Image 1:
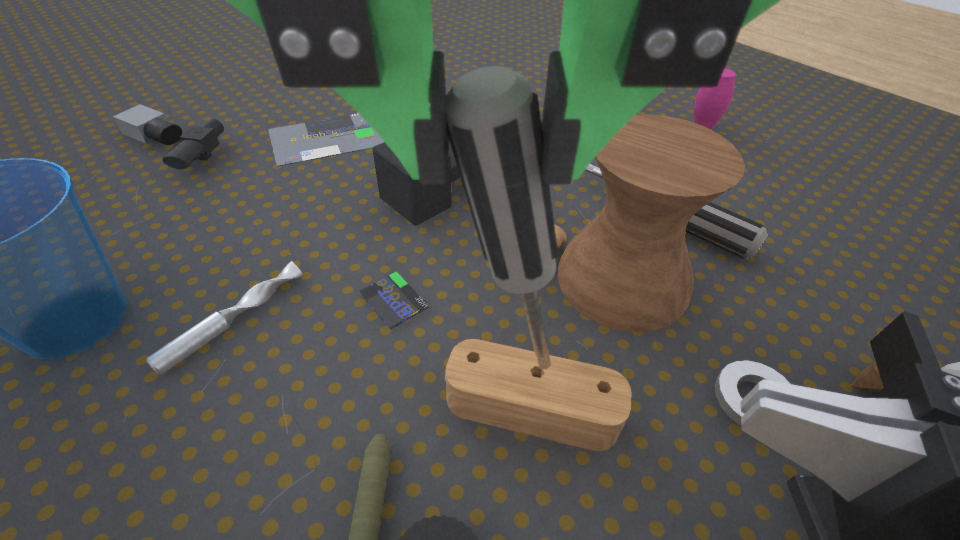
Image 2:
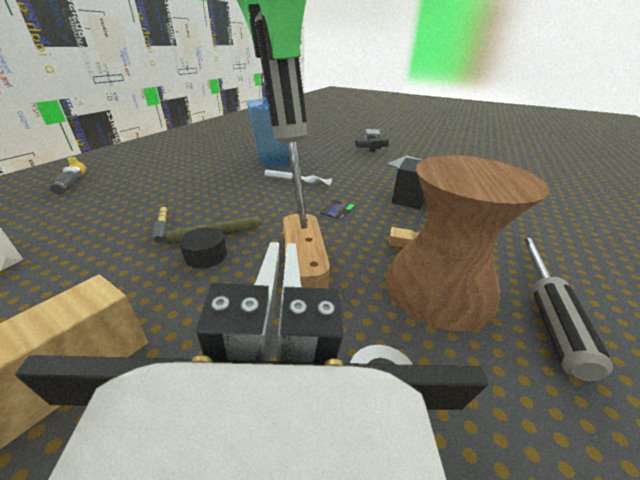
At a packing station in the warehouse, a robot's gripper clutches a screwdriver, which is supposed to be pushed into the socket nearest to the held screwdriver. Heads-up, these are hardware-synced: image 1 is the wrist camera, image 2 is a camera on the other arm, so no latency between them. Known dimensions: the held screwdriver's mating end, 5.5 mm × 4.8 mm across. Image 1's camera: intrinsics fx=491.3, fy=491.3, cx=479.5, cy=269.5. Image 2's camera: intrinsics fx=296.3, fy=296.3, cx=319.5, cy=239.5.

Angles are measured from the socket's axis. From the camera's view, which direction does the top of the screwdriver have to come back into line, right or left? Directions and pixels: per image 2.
Right

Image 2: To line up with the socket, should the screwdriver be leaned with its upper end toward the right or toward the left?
Its upper end should be leaned toward the right.

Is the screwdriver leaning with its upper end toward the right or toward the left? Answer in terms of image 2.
Its upper end is leaning toward the left.

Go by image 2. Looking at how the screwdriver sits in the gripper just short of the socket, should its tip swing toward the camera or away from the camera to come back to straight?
Its tip should swing 11° away from the camera.

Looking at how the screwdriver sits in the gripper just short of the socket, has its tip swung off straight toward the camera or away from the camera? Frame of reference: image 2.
Its tip has swung 11° toward the camera.

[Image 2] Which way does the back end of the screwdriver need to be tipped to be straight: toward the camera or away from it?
The back end needs to be tipped toward the camera.

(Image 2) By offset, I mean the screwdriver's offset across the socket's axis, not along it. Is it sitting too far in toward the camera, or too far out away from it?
Too far in toward the camera

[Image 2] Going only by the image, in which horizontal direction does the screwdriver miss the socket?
Leftward

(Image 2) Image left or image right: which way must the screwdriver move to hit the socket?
Image right

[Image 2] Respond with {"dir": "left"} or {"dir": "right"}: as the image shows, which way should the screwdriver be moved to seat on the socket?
{"dir": "right"}
